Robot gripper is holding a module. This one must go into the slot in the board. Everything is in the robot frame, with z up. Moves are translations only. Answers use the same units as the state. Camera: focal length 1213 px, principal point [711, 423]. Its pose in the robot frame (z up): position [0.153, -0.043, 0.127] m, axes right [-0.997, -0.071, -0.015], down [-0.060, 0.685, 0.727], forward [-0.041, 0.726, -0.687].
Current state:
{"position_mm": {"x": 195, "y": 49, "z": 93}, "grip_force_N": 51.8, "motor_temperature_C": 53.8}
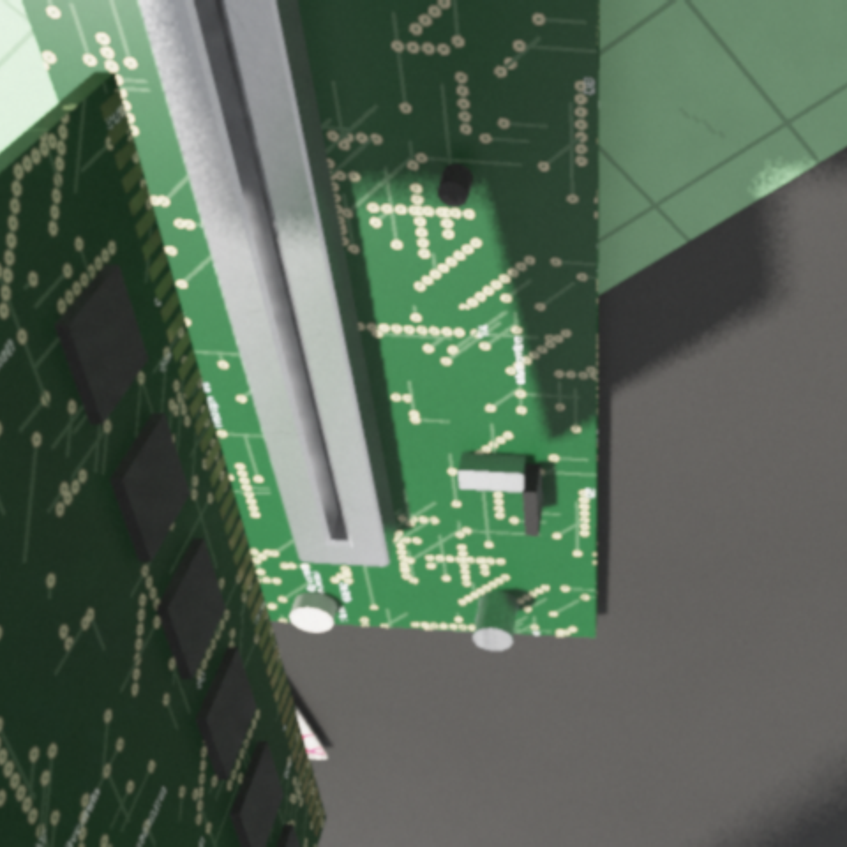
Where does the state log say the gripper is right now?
{"x": 195, "y": 49, "z": 93}

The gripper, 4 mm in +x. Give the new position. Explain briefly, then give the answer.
Now at {"x": 195, "y": 49, "z": 93}
Move by {"x": 4, "y": 0, "z": 0}
x: 195 + 4 = 199
y: 49 + 0 = 49
z: 93 + 0 = 93
=> {"x": 199, "y": 49, "z": 93}

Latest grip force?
51.8 N
